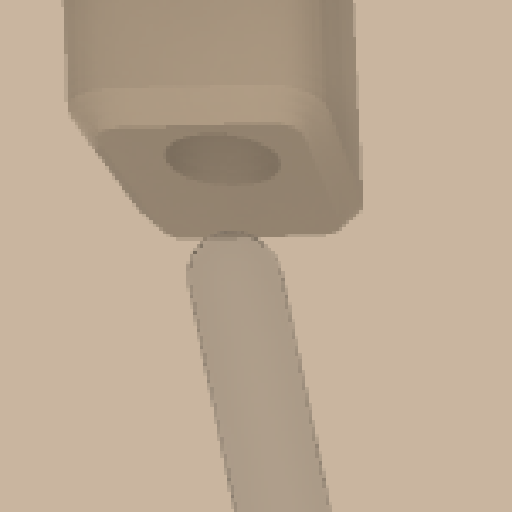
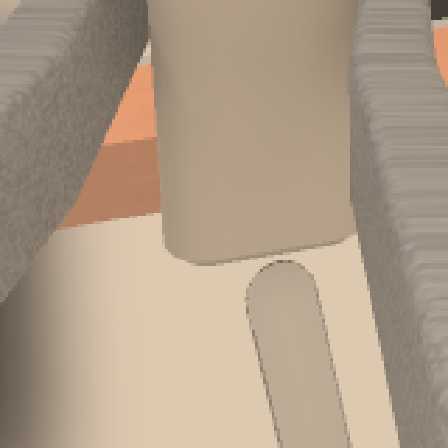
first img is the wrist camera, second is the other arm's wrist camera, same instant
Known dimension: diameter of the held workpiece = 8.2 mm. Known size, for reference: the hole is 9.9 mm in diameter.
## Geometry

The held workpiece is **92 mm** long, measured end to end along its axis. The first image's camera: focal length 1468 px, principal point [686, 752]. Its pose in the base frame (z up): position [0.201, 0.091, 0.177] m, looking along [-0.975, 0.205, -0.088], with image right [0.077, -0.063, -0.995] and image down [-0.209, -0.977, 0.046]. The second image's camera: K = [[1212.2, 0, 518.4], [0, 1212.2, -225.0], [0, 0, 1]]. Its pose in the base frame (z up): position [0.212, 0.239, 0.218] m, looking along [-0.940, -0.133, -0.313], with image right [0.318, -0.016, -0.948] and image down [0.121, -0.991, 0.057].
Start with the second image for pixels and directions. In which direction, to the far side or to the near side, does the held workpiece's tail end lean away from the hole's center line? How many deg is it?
1° to the far side
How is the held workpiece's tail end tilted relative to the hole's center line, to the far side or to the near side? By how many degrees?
1° to the far side
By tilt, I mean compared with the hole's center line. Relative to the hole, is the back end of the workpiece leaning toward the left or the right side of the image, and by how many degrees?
Toward the right side, 9 degrees
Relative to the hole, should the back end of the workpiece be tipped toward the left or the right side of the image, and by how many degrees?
Toward the left side, 9 degrees
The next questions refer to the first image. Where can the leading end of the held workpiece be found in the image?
[227, 235]
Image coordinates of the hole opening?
[223, 160]
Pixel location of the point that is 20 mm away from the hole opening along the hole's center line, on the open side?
[232, 380]
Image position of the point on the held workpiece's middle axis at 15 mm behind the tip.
[260, 398]
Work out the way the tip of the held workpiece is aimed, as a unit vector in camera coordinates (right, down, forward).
[-0.21, -0.98, 0.05]
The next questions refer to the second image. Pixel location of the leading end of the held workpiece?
[275, 270]
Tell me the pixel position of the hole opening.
[273, 218]
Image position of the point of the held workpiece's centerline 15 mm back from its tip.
[299, 373]
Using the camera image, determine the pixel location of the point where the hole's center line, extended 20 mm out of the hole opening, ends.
[278, 365]
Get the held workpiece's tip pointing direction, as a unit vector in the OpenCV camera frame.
[-0.12, -0.94, -0.31]
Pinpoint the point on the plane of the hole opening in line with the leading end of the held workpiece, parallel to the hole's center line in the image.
[273, 218]
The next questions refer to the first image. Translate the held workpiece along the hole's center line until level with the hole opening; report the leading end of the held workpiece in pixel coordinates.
[223, 160]
